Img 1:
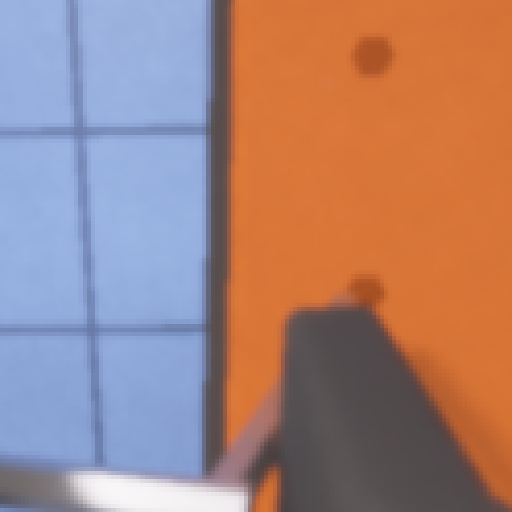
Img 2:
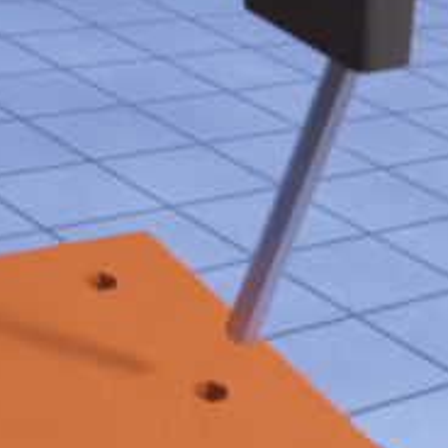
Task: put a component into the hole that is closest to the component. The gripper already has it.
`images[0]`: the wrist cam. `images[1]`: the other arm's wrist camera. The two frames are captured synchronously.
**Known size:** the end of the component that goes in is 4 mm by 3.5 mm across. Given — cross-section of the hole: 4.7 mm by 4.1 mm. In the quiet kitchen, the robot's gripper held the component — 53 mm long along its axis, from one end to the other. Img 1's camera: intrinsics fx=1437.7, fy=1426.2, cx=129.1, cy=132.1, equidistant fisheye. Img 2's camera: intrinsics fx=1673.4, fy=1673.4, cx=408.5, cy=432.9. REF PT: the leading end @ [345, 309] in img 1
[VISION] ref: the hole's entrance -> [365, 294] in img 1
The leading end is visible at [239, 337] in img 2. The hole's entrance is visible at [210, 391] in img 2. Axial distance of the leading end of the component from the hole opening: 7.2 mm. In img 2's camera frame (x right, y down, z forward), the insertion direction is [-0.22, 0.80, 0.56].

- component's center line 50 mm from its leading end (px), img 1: [222, 504]
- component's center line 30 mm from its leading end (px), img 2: [330, 100]
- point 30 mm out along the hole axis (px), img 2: [253, 164]
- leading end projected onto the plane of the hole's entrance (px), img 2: [229, 388]
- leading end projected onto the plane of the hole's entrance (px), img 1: [341, 291]
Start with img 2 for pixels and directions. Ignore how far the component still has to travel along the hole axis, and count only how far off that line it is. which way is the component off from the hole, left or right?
right
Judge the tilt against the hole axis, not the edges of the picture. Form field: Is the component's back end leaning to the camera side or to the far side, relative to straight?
The back end leans 9° to the far side.
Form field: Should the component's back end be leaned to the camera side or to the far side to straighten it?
The back end should be leaned 9° to the camera side.
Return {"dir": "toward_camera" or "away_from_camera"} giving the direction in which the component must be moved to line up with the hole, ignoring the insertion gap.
{"dir": "toward_camera"}
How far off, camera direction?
1 mm too far from the camera.
